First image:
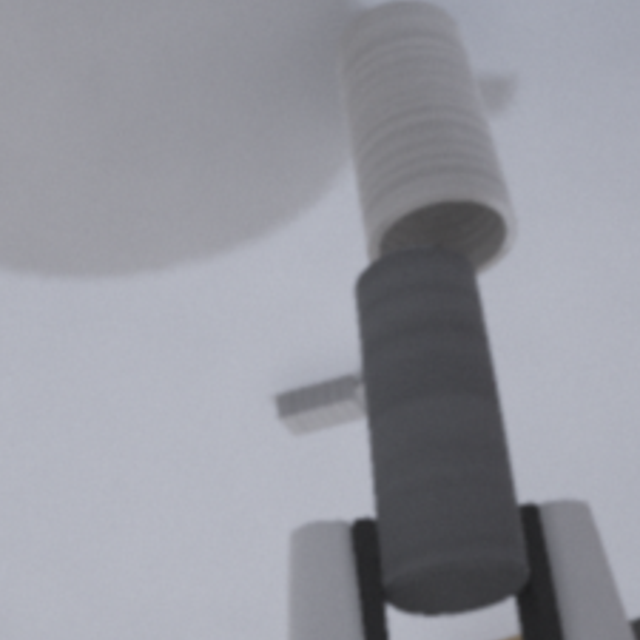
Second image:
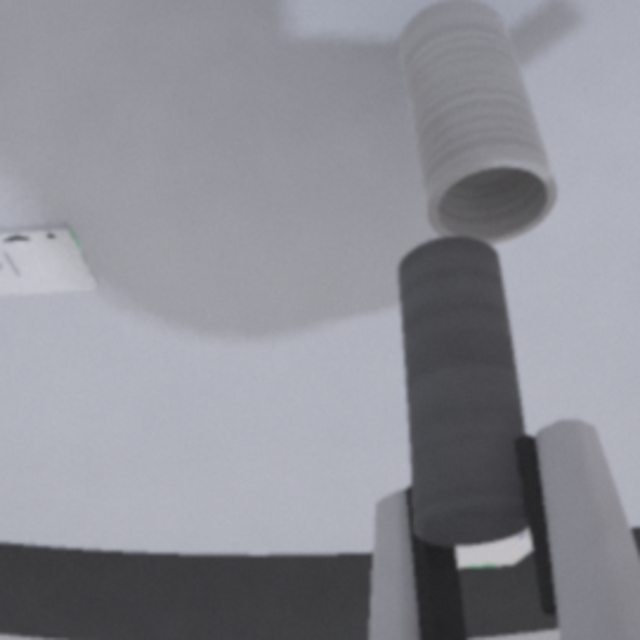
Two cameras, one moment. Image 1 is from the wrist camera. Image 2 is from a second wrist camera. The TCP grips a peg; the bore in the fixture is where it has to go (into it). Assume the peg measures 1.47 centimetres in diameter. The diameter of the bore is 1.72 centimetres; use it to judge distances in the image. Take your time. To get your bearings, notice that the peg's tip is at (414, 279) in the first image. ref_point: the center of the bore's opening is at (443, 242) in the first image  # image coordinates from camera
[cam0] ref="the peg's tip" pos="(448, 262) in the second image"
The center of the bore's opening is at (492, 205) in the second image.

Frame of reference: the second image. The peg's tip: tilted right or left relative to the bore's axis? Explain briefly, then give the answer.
Tip at (448, 262)
30 mm back along its center line: (469, 458)
If it were straight, that would be at (478, 457)
The difference has a component of 8.8 px left
At about 8.08 px/mm, that's 8.8 / 8.08 = 1.1 mm
Its back end leans asin(1.1 / 30) = 2° that way, so its tip points right
=> right

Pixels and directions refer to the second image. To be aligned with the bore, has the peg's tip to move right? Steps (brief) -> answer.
Tip at (448, 262), bore at (492, 205)
Gap along the axis ≈ 9.5 mm
Pushed straight in, it lands at (439, 211)
Its miss has a component of 53.7 px left
Scale that way ≈ 6.65 px/mm
Offset = 53.7 / 6.65 = 8.1 mm
=> yes
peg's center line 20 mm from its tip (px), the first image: (435, 425)
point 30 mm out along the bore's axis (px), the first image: (484, 449)
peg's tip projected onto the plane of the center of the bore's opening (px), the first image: (403, 218)

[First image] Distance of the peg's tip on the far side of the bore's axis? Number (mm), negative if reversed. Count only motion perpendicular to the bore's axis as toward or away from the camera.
-6.9

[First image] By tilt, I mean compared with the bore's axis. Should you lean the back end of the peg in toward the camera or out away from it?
away

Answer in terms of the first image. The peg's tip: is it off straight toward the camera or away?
Away, by 2°.
